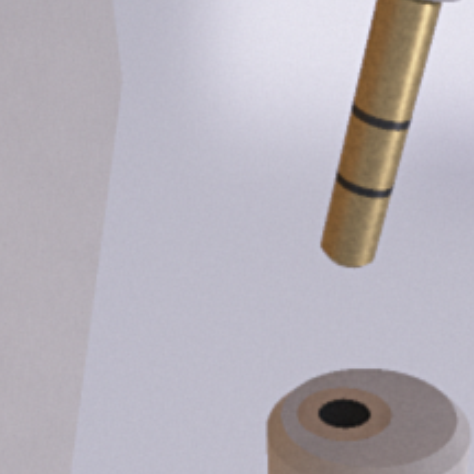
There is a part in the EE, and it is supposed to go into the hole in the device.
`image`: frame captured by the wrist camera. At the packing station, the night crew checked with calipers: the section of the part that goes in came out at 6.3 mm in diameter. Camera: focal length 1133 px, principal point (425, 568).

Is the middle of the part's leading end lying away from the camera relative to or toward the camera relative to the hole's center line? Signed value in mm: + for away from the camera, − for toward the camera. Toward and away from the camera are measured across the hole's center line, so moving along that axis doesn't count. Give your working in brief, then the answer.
Tip at (345, 258), hole at (344, 413)
Gap along the axis ≈ 22.3 mm
Pushed straight in, it lands at (343, 420)
Its miss has a component of 7.1 px toward the camera
Scale that way ≈ 4.43 px/mm
Offset = 7.1 / 4.43 = 1.6 mm
Answer: -1.6
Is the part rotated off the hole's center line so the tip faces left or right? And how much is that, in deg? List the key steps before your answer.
Tip at (345, 258)
20 mm back along its center line: (388, 83)
If it were straight, that would be at (348, 76)
The difference has a component of 40.4 px right
At about 9.77 px/mm, that's 40.4 / 9.77 = 4.1 mm
Its rear end leans asin(4.1 / 20) = 12° that way, so its tip points left
Answer: left, 12°
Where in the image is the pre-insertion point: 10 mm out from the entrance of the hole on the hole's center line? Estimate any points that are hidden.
(345, 345)
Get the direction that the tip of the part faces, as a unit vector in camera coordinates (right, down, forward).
[-0.27, 0.72, 0.64]
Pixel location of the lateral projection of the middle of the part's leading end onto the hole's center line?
(347, 251)
